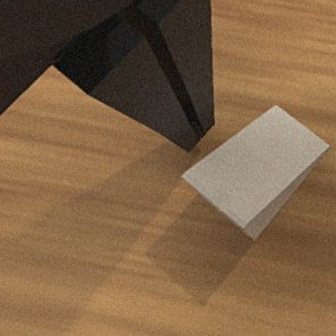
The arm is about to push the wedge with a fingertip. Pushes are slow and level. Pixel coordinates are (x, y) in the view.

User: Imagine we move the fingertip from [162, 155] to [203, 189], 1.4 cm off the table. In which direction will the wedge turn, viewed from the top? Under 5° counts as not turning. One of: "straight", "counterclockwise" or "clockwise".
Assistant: counterclockwise

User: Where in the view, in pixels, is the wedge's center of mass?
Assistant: [251, 177]

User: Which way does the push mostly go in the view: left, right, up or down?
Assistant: right
